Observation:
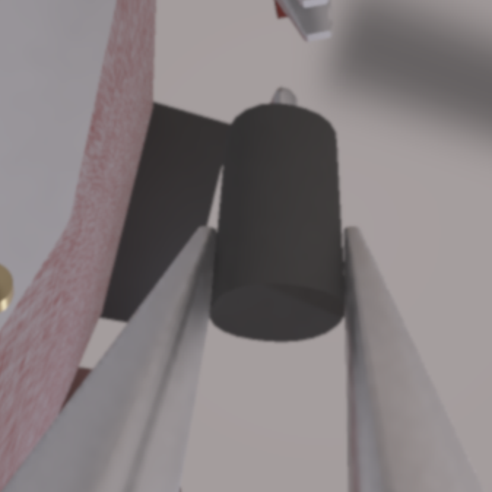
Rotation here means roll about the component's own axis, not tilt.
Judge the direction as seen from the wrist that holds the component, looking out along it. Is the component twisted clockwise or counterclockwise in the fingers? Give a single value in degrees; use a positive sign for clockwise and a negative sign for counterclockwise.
22

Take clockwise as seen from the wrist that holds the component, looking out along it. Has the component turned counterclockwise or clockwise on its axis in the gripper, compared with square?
clockwise

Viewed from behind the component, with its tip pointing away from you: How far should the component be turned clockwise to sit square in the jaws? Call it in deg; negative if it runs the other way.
-22
